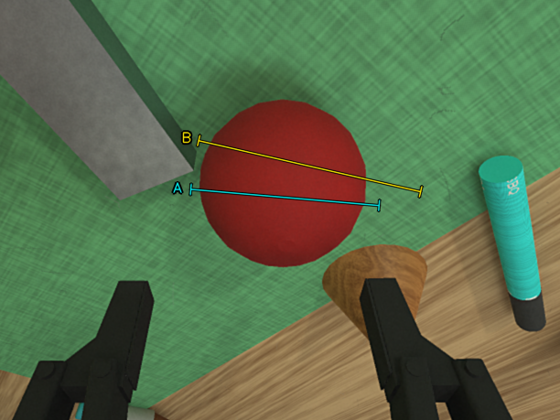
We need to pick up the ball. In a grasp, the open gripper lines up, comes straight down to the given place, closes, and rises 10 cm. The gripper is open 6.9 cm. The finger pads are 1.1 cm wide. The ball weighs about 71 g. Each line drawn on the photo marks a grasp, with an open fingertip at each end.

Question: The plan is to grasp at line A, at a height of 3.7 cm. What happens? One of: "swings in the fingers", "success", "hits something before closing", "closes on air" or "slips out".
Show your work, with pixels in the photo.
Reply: Open fingertips: (190, 189) and (379, 205)
Way in: clear.
The fingers overlap it by 2.3 cm from their tips.
Width at the pads: 5.8 cm
Once gripped, the pads press on it about 10° from head-on.
Weight: about 71 g
Center of mass: (281, 184), 0.0 cm horizontally from the middle of where it's gripped
The pads can hold that.
Answer: success
